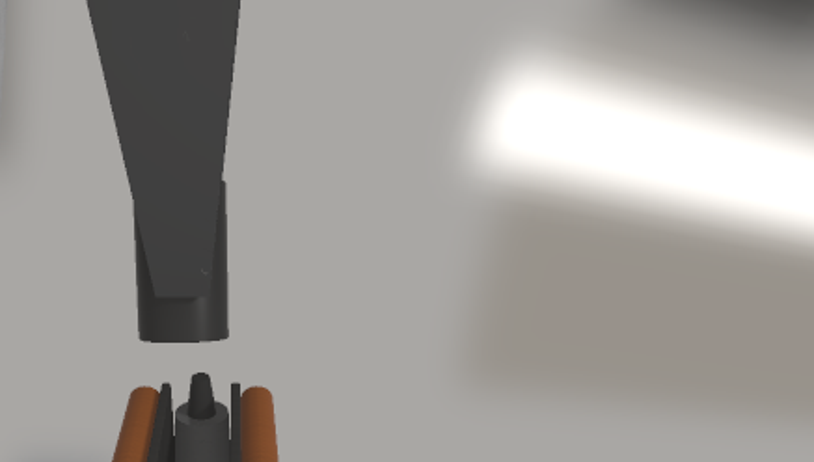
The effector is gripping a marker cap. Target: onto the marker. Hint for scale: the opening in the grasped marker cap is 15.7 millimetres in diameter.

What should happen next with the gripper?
Tilt the marker cap's rear end 18° to the near side, pivoting on its leading end. Shift the marker cap 3 mm right and 4 mm to the far side. Then guide it straight on.
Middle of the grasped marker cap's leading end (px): (184, 338)
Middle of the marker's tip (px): (200, 376)
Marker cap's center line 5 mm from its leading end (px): (183, 315)
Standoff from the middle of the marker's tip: 12 mm
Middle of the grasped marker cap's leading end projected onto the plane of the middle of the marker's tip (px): (186, 385)
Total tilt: 18°
